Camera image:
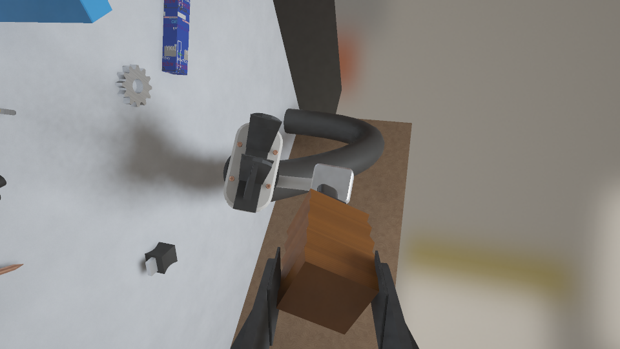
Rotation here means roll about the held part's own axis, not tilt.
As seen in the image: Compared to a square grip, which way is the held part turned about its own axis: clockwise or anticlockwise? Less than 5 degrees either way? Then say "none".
clockwise
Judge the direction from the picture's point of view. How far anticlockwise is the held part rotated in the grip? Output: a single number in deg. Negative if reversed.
-25
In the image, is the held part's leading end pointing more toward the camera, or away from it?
away
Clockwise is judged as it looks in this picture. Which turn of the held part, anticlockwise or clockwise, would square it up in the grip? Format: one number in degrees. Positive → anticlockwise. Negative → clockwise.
25
